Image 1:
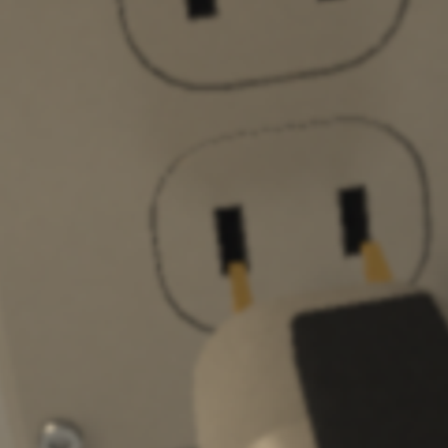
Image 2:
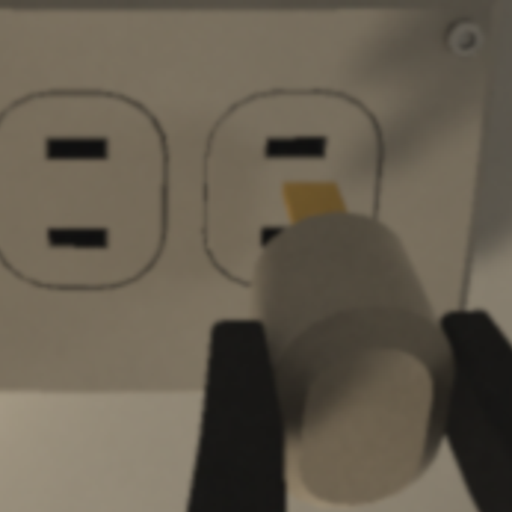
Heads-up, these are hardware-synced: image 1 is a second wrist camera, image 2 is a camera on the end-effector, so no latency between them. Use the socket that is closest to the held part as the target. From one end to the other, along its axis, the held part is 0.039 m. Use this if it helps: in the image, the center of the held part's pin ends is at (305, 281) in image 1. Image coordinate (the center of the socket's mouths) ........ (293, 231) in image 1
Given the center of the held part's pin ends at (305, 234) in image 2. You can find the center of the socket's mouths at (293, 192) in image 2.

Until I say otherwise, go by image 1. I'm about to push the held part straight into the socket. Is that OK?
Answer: Yes. It's lined up and straight, so push it straight in.
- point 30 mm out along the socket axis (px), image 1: (339, 383)
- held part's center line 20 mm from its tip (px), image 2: (331, 321)
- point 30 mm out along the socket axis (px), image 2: (331, 313)
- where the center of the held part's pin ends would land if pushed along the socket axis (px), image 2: (292, 194)
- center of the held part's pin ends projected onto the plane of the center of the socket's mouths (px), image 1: (290, 231)

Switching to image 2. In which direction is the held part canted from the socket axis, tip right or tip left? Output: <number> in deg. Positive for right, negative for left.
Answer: 0
